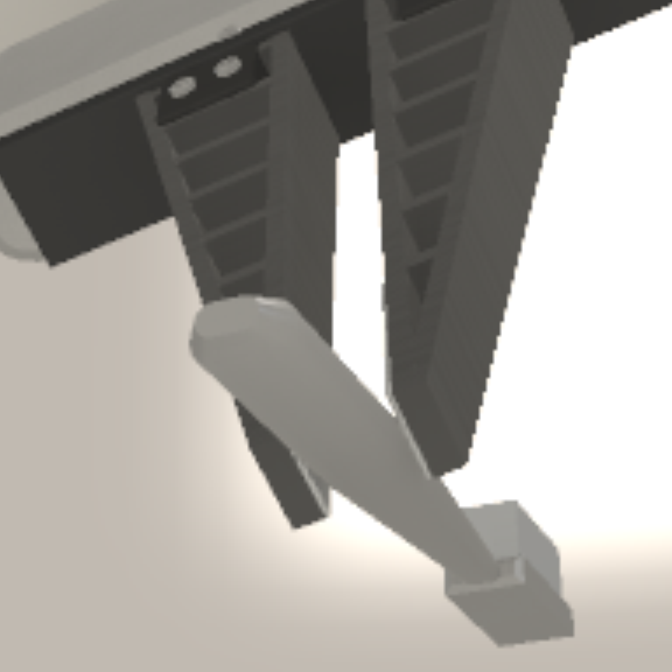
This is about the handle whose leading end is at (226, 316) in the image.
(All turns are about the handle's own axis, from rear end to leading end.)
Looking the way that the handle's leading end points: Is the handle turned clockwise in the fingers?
no
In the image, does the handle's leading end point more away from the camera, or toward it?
toward
